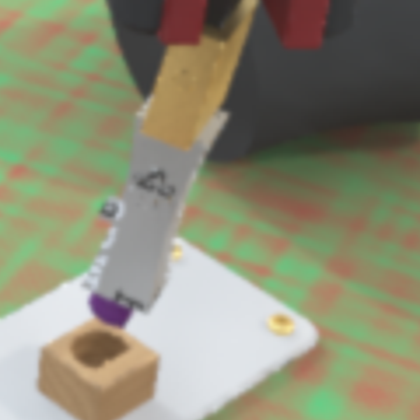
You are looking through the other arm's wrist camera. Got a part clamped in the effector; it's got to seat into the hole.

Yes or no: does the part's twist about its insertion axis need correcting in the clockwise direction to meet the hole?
Yes
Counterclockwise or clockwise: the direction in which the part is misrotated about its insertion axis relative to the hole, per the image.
counterclockwise
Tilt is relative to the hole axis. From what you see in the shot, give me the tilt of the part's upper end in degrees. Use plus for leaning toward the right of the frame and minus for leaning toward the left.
10°
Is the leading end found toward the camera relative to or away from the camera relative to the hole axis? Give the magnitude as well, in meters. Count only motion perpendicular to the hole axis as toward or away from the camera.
Toward, 0.0005 m
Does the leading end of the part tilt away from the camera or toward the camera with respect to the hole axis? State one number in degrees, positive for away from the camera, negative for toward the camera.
-5
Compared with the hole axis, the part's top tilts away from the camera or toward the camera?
Away
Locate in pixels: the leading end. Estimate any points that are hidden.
(115, 311)
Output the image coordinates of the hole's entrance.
(100, 349)
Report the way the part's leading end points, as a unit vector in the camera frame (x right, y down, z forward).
[-0.22, 0.72, 0.66]
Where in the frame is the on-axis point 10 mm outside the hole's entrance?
(107, 294)
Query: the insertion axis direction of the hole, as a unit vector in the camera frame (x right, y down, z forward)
[-0.04, 0.69, 0.72]
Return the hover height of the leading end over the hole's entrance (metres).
0.0076 m
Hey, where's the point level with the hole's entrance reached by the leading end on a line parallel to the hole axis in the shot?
(110, 352)
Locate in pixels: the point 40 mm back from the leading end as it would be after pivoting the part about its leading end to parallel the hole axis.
(145, 66)
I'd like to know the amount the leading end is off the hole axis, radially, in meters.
0.0015 m
